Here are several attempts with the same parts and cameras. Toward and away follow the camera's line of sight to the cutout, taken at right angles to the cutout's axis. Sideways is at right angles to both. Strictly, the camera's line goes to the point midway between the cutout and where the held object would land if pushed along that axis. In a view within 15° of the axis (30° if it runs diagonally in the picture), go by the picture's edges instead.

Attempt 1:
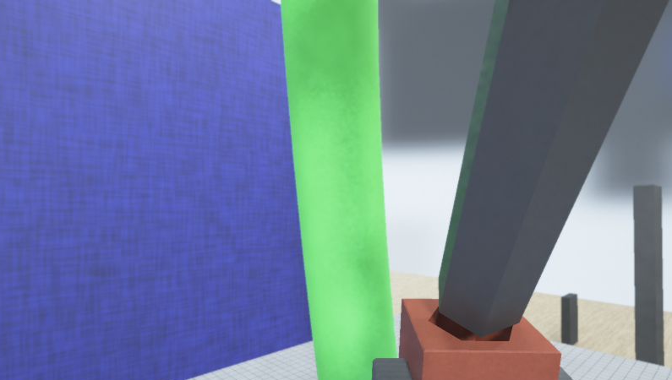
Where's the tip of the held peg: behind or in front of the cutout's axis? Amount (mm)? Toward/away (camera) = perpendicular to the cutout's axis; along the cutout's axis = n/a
1.8 mm behind

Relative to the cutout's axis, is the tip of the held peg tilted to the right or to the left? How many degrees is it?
7° left

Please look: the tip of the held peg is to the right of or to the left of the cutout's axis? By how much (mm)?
1.0 mm right

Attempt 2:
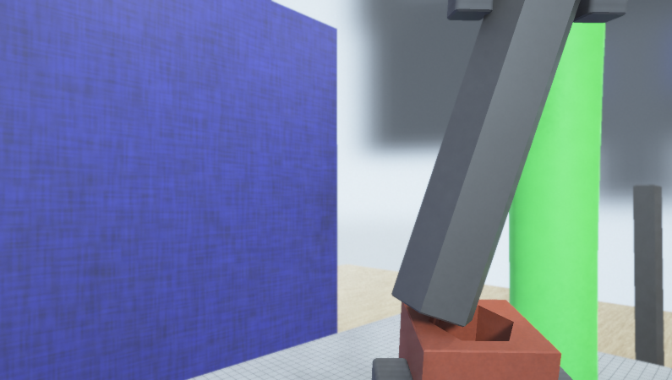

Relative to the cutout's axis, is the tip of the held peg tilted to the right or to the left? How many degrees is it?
14° left

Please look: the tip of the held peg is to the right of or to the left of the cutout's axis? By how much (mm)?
11.9 mm left

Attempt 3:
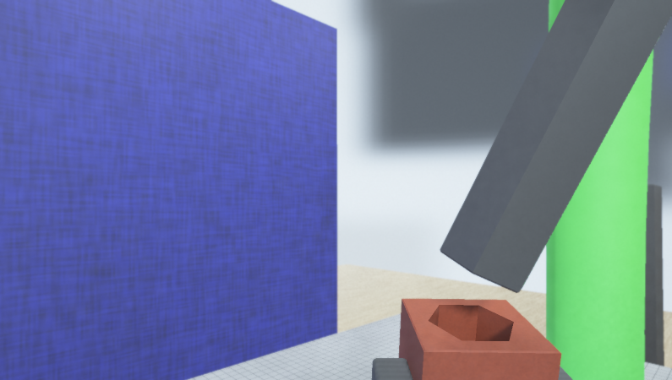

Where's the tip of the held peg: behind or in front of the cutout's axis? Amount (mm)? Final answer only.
5.4 mm in front

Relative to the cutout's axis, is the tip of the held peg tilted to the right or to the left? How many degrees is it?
21° left

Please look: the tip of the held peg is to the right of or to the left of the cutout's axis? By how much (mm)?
1.4 mm right

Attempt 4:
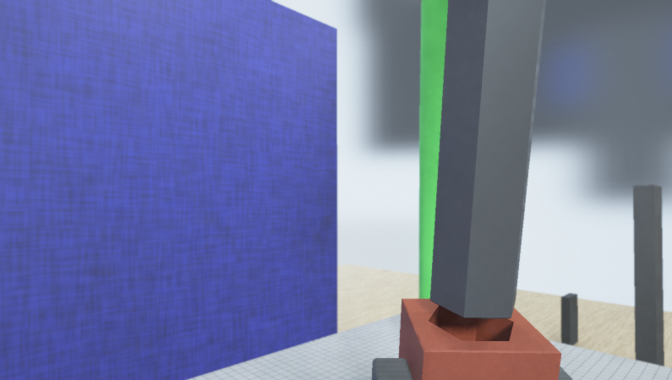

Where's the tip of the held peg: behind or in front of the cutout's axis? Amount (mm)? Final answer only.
0.0 mm

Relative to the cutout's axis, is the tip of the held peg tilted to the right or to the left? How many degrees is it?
0°

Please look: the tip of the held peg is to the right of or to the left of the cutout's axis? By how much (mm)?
0.0 mm

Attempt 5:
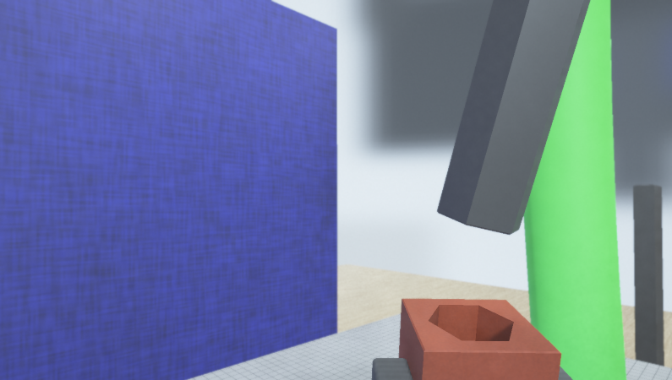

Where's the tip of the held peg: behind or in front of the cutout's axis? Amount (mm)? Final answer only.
8.5 mm behind

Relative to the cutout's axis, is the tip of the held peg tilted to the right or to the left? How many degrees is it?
10° left

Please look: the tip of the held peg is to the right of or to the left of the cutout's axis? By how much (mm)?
0.6 mm left

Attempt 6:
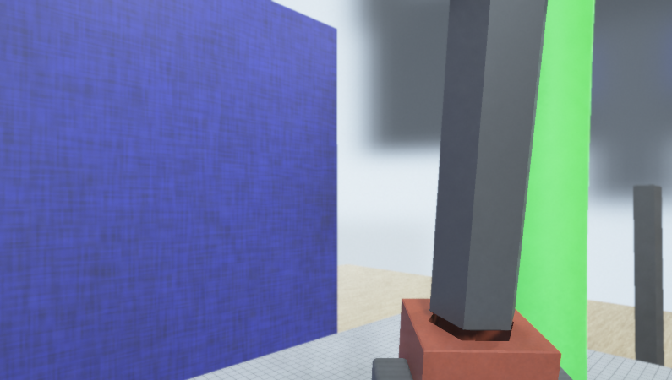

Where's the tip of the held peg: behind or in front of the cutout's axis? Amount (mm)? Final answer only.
0.0 mm

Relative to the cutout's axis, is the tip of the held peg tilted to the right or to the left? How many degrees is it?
0°

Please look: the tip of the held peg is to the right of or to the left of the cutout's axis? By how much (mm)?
0.1 mm right
